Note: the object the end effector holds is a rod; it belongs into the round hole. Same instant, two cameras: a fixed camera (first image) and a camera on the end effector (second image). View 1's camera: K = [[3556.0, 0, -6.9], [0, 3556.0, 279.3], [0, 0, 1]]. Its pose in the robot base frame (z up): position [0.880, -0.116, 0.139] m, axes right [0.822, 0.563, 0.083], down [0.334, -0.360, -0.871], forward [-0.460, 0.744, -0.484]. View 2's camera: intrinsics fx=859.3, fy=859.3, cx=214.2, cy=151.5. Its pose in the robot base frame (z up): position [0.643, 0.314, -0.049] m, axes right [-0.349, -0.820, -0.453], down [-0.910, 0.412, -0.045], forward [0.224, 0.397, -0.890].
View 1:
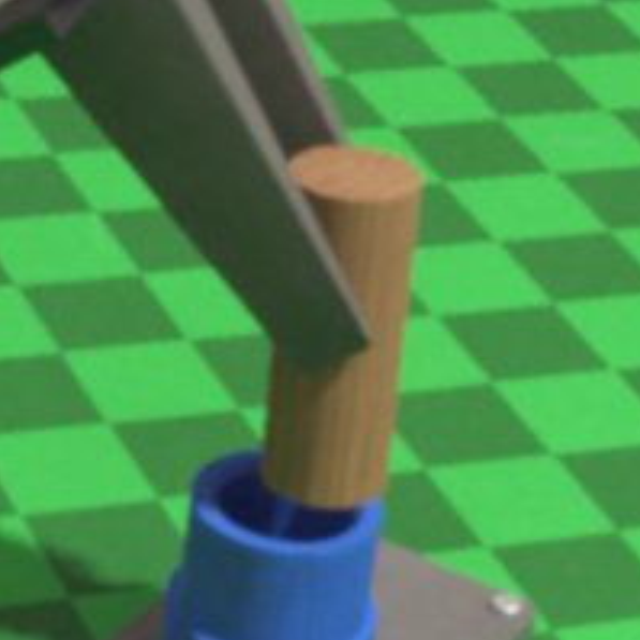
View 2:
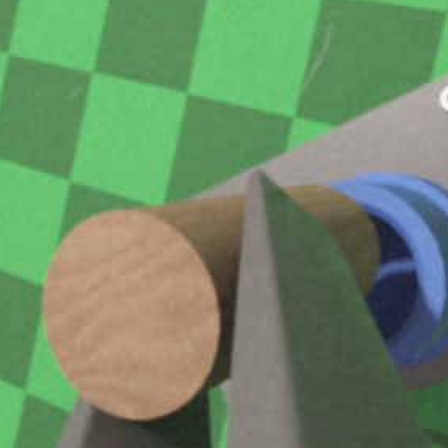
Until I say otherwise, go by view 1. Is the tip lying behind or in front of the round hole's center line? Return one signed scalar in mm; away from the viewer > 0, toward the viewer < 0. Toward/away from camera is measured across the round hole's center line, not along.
-1.9

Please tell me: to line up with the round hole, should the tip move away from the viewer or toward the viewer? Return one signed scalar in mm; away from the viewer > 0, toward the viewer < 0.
+1.9

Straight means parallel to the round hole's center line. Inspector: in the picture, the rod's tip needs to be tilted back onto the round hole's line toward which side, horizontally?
Left

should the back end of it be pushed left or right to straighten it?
right

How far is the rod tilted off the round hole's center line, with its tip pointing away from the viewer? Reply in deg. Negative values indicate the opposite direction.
-2.6

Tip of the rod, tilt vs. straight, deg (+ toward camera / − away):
2.6°
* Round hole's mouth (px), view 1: [286, 500]
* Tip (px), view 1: [323, 476]
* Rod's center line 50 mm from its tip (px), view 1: [351, 216]
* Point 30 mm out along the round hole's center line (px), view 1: [308, 352]
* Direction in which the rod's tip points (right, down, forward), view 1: [-0.05, 0.90, 0.44]
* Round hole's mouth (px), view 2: [346, 279]
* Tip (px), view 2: [314, 250]
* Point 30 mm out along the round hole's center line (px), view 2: [278, 297]
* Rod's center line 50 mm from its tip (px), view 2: [163, 301]
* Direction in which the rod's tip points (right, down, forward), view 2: [0.45, -0.01, 0.89]
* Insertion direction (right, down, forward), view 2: [0.45, 0.05, 0.89]
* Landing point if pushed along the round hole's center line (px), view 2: [329, 248]
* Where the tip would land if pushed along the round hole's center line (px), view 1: [318, 510]

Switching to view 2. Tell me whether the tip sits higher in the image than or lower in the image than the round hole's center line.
Higher
